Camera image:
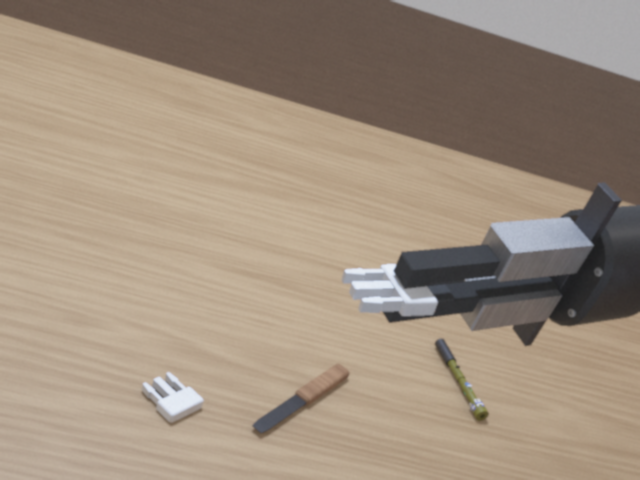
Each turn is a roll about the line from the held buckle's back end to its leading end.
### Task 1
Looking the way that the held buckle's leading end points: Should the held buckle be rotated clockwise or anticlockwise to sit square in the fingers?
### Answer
Anticlockwise
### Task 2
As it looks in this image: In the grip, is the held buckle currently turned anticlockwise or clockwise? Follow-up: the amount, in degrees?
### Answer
Anticlockwise, 9°
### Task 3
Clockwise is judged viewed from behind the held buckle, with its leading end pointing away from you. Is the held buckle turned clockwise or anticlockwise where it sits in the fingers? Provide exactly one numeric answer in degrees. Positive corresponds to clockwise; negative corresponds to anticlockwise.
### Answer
9
